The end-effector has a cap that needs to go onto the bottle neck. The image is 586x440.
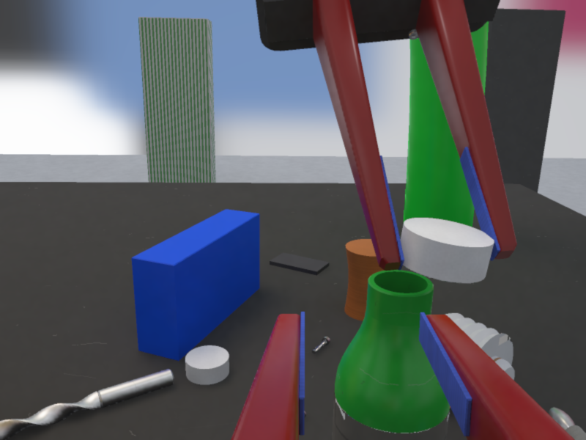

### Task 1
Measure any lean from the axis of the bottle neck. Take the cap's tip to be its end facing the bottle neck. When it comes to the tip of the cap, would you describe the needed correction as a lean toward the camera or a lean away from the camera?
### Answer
Away

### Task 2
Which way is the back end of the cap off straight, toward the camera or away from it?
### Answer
Away from the camera, by 2.2°.

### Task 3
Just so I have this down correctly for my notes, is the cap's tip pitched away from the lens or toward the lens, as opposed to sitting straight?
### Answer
Toward

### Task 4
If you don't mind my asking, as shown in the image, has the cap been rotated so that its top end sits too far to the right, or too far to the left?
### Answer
Its top end sits 6.2° too far to the right.

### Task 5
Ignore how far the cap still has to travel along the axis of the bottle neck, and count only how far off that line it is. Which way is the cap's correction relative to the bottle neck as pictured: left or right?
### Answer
Left

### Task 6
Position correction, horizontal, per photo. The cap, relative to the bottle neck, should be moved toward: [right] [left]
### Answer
Left

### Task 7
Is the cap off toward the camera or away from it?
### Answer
toward

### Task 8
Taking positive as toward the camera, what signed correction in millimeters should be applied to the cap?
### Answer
-11 mm
